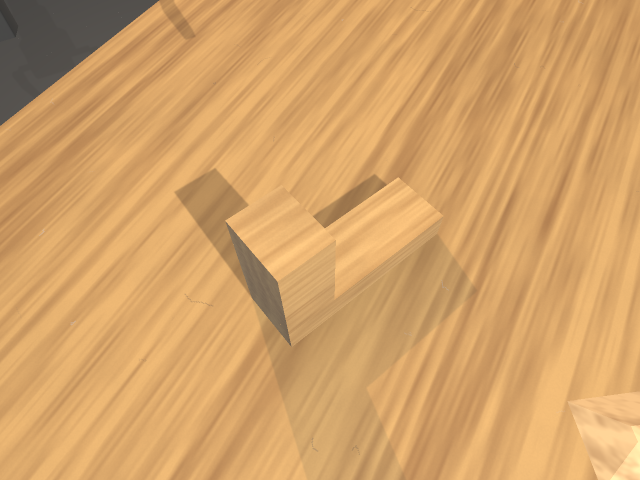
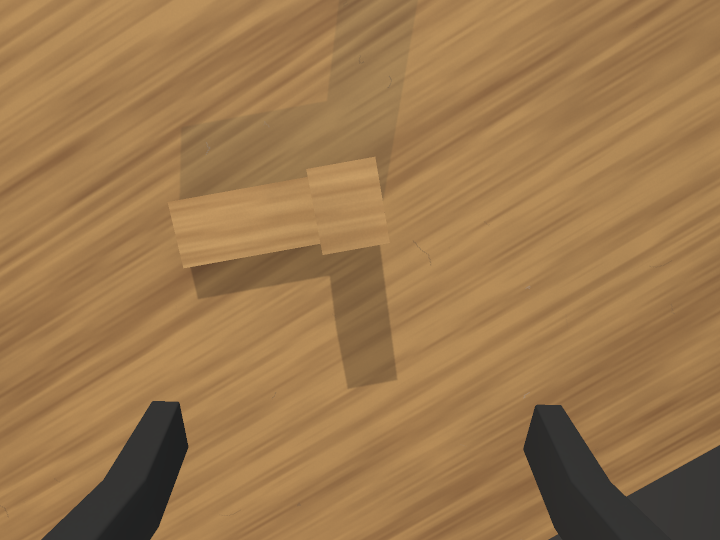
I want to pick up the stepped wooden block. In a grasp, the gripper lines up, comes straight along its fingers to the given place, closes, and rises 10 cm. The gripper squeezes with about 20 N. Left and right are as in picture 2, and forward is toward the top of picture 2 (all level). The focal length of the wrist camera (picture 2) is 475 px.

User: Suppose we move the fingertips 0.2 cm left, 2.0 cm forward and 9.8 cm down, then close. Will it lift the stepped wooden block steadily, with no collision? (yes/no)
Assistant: no
